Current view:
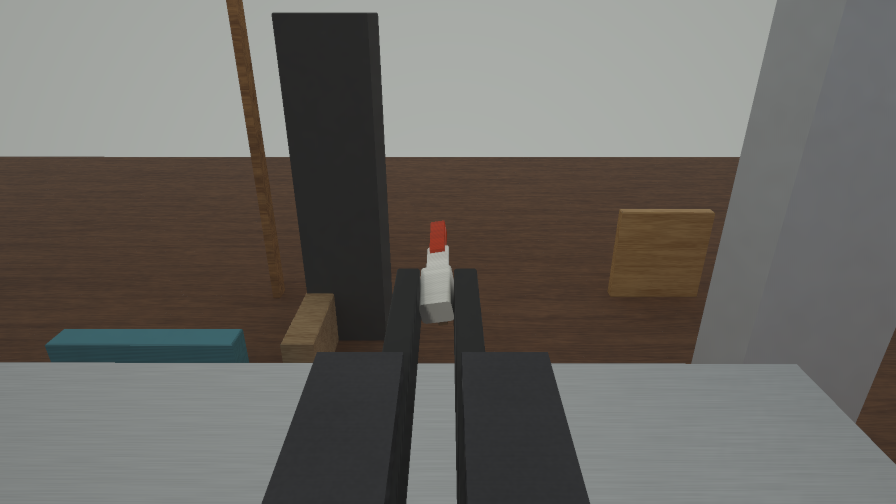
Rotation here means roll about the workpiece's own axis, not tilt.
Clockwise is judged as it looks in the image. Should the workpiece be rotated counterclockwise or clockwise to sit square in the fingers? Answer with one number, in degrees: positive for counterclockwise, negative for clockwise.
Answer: -9.9
